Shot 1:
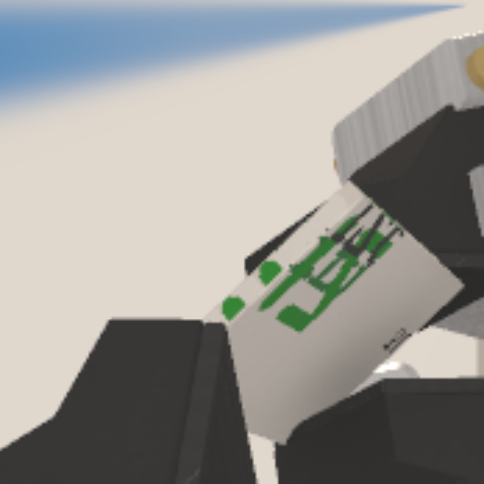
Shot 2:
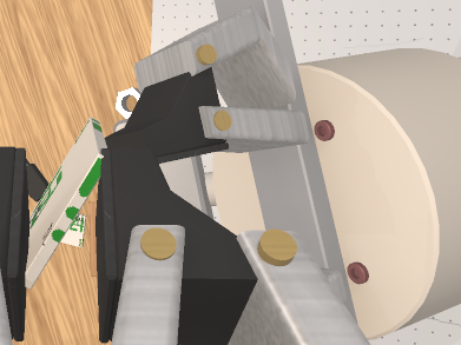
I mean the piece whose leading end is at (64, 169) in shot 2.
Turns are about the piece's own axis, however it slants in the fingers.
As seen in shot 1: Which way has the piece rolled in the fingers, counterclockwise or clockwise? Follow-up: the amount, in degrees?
30° counterclockwise

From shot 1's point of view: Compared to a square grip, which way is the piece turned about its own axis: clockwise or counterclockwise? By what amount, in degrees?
30° counterclockwise

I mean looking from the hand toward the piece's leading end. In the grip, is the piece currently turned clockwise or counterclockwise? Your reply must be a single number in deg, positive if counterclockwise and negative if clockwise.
-30

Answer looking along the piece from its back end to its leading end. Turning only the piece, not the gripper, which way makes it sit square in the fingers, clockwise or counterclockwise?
counterclockwise
